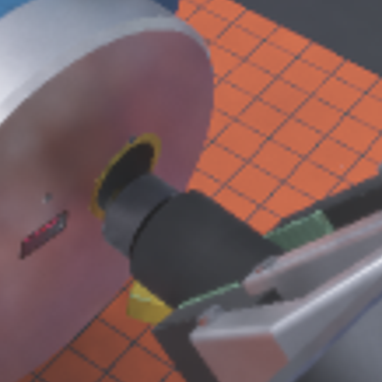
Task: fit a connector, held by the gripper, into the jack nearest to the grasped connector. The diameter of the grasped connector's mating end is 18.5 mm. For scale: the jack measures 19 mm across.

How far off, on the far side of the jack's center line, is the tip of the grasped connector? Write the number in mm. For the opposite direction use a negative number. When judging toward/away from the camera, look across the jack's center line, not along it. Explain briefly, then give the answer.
Tip at (123, 203), jack at (125, 176)
Gap along the axis ≈ 6.2 mm
Pushed straight in, it lands at (103, 187)
Its miss has a component of 10.6 px towards the camera
Scale that way ≈ 1.81 px/mm
Offset = 10.6 / 1.81 = 5.9 mm
Final answer: -5.9

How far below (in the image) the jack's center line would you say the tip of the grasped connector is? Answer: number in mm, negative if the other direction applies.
+5.0

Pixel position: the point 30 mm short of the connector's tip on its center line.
(223, 277)

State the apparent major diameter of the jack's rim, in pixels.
83 px

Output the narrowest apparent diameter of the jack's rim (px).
34 px

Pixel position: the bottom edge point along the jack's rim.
(100, 209)

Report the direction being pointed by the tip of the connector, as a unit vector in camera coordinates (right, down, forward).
[-0.65, -0.57, 0.50]

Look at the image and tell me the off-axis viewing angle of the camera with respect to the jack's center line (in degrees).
66 deg

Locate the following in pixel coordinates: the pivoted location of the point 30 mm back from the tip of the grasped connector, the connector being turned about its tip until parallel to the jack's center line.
(225, 282)
